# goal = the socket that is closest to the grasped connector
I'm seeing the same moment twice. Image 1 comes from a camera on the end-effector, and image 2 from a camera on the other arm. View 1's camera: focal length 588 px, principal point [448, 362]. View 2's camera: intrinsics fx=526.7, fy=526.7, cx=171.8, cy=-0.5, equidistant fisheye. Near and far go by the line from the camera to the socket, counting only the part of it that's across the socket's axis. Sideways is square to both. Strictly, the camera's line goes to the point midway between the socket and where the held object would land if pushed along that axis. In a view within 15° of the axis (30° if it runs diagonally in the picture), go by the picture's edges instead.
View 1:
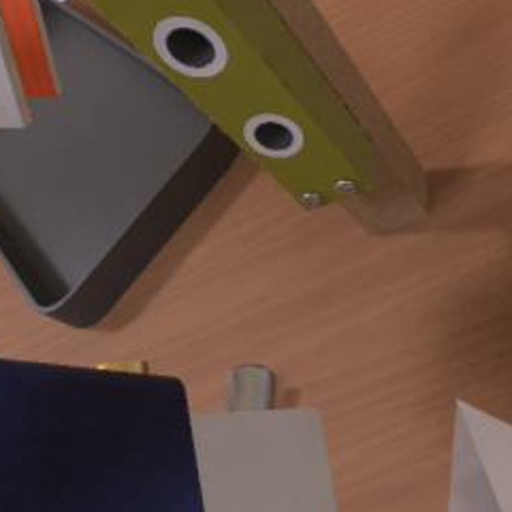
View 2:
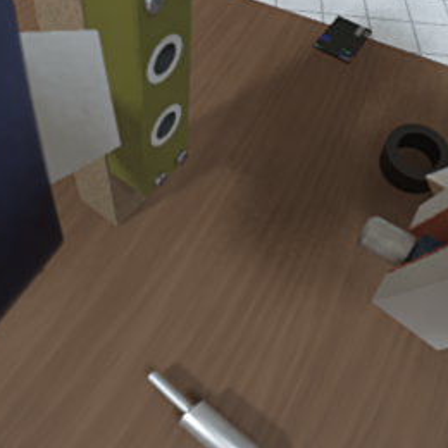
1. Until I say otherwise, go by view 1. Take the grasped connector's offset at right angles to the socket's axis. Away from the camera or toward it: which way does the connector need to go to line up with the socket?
away
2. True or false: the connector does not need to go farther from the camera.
False
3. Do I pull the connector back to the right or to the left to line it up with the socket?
right
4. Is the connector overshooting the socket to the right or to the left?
left
